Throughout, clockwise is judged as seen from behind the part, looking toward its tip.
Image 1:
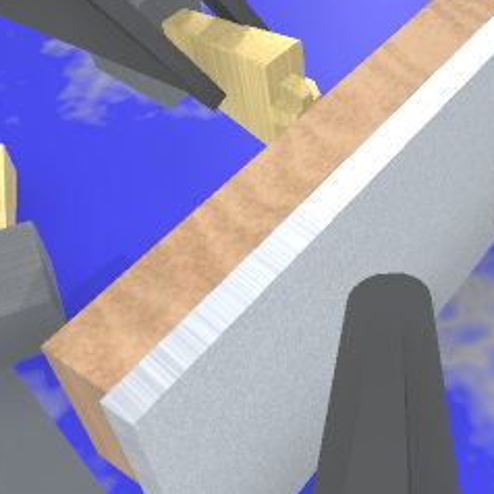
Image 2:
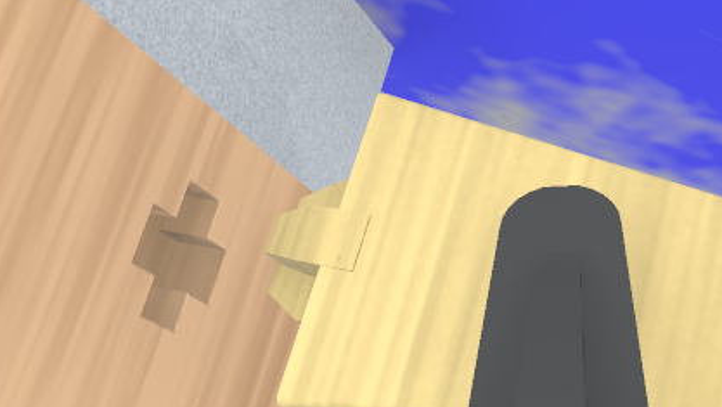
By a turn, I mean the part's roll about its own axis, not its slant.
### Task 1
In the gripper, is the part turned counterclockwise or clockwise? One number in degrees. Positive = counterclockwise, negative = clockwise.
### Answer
24.5

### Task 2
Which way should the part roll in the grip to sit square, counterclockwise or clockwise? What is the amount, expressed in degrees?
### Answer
clockwise, 24.5°
